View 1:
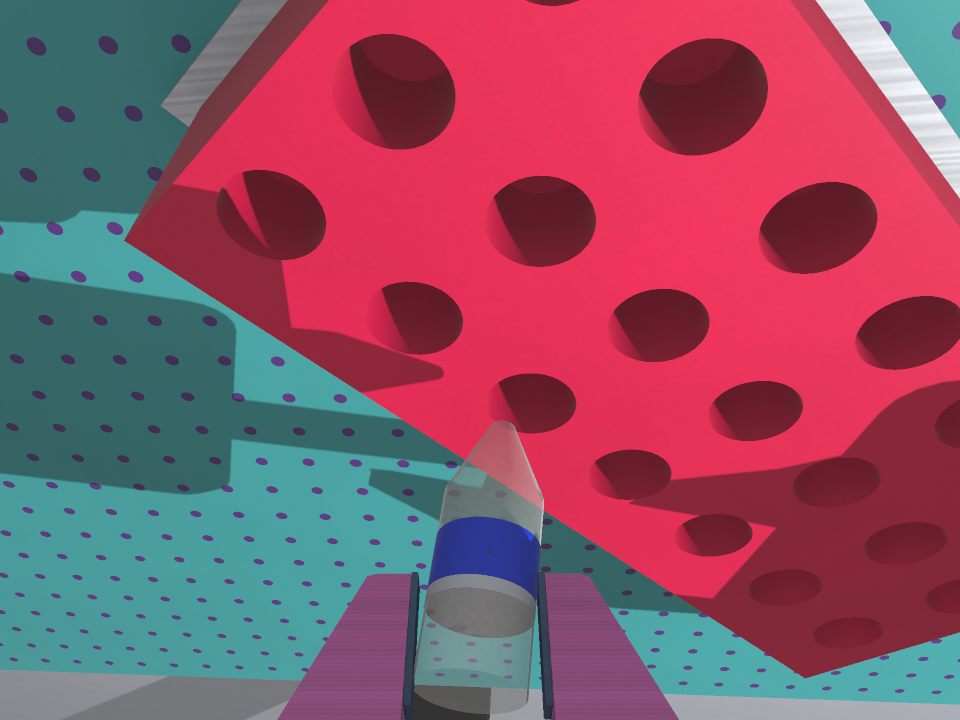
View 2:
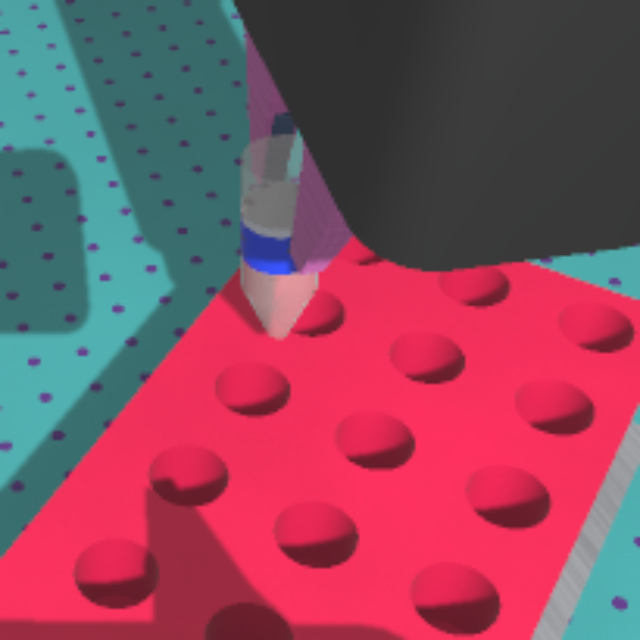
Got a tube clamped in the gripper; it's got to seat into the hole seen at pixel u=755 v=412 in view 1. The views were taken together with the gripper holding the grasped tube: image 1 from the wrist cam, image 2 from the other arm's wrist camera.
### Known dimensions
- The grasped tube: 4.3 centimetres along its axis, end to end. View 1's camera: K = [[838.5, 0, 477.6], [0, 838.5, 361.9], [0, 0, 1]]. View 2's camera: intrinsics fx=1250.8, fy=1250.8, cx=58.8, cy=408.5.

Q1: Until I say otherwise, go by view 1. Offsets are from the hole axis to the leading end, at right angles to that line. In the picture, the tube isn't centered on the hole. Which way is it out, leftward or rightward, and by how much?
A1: Leftward, 41.9 mm

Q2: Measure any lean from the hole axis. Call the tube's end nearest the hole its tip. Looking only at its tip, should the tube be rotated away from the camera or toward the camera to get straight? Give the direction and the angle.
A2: Away from the camera, 2°

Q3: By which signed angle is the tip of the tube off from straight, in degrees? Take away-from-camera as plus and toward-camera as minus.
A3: -2°

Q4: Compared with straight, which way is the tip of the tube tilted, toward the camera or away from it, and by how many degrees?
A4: Toward the camera, 2°

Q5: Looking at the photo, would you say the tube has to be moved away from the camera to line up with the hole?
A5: Yes

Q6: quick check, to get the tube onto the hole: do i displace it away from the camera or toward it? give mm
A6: away from the camera, 13.8 mm

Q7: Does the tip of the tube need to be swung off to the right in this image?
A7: No.

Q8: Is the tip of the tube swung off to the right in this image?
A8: Yes.

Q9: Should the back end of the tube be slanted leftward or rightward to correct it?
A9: It should be slanted rightward.
